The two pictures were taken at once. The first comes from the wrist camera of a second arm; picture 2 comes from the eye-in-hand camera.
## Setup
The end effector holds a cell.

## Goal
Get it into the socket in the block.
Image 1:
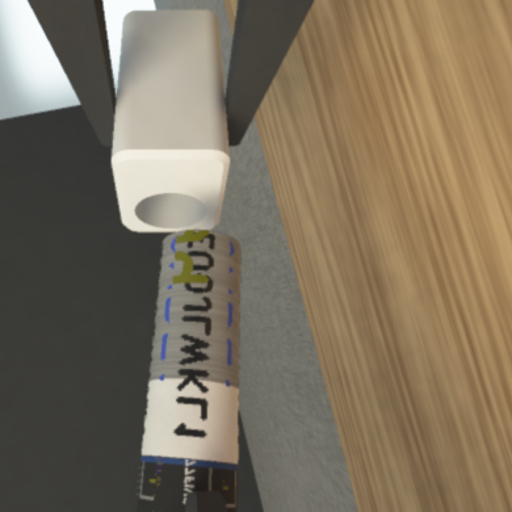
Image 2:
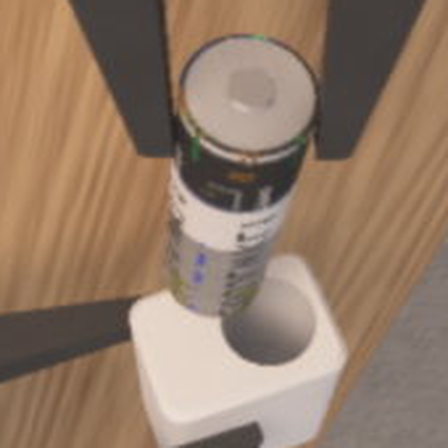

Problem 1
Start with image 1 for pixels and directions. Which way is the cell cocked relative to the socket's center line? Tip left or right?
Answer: right

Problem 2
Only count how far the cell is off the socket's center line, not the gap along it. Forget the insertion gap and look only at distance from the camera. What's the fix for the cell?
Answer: Move it away from the camera.

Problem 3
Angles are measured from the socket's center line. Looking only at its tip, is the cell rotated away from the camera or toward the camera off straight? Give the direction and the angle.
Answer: Toward the camera, 2°

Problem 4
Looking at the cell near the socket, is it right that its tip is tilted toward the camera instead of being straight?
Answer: Yes
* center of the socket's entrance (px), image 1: (170, 211)
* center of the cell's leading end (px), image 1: (201, 245)
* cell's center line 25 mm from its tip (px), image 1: (196, 339)
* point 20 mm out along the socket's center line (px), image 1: (170, 273)
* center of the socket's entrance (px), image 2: (268, 320)
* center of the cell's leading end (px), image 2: (213, 271)
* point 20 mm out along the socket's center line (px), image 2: (274, 283)
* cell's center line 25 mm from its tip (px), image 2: (223, 222)
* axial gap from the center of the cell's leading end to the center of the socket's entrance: 16.2 mm
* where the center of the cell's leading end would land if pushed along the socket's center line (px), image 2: (212, 302)
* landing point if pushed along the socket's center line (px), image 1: (199, 194)

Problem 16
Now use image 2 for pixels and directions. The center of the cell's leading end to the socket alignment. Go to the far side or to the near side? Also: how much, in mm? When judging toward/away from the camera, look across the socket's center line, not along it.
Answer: 3.1 mm to the near side
